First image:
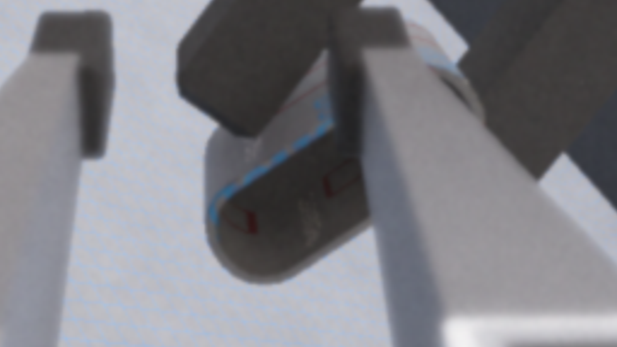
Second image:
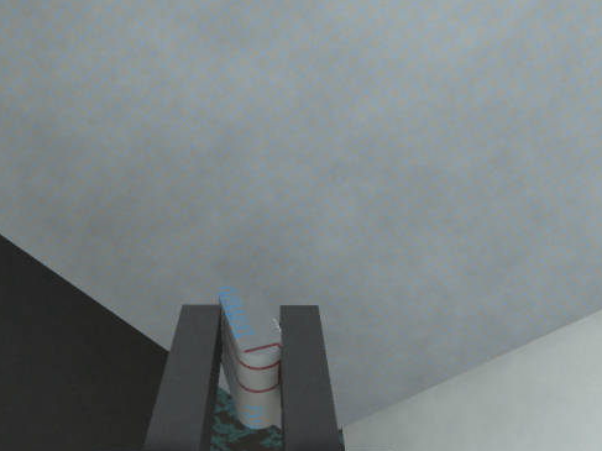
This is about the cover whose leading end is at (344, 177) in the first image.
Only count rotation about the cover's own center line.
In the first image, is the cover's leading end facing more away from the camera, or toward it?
Toward

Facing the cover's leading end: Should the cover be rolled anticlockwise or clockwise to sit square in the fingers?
Anticlockwise

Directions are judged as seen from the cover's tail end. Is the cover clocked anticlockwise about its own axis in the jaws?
Yes
